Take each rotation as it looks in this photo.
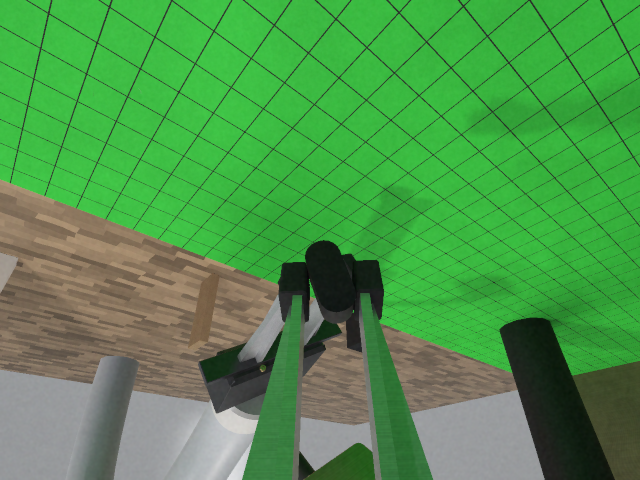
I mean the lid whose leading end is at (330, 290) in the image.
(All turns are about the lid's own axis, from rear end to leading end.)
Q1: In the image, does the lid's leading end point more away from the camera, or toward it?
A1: Away

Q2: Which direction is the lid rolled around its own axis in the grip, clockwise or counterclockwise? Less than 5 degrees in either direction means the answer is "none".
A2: Counterclockwise

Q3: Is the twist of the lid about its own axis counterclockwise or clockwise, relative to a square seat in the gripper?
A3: Counterclockwise
